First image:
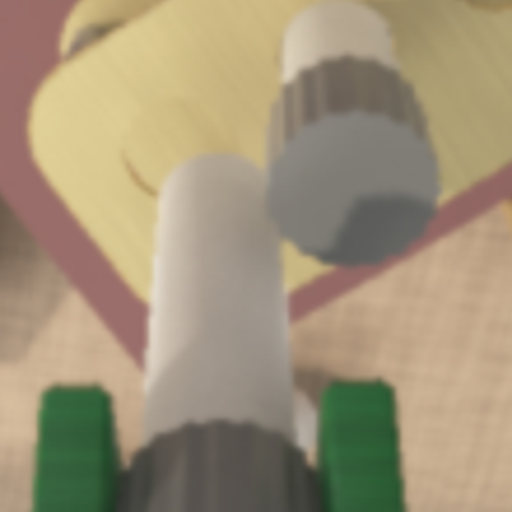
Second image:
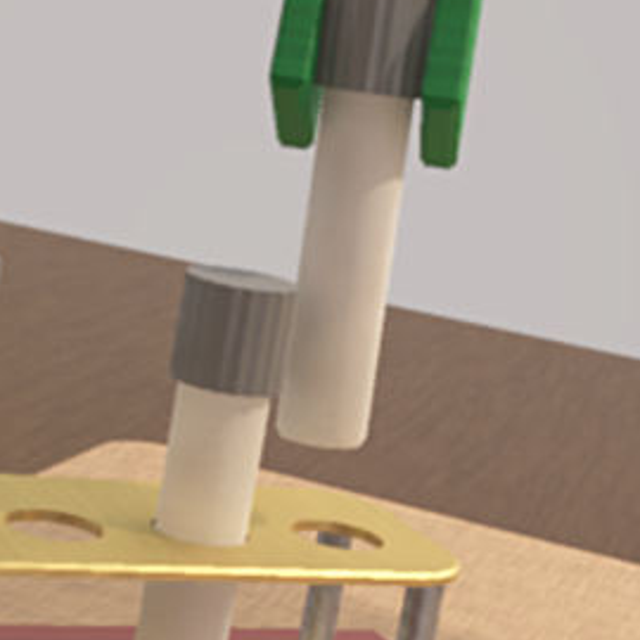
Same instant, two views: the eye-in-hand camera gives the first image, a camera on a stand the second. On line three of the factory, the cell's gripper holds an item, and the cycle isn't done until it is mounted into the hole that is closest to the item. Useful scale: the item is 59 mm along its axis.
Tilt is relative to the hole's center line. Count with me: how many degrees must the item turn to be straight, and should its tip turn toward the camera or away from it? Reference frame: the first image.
2 degrees, away from the camera.

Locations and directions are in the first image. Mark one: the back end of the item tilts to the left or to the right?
right

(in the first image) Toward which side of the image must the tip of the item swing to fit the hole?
Right

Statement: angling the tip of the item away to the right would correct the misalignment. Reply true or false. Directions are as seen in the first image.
true

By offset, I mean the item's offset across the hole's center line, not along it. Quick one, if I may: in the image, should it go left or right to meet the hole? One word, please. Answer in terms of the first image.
left

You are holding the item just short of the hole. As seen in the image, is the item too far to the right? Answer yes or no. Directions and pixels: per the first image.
Yes
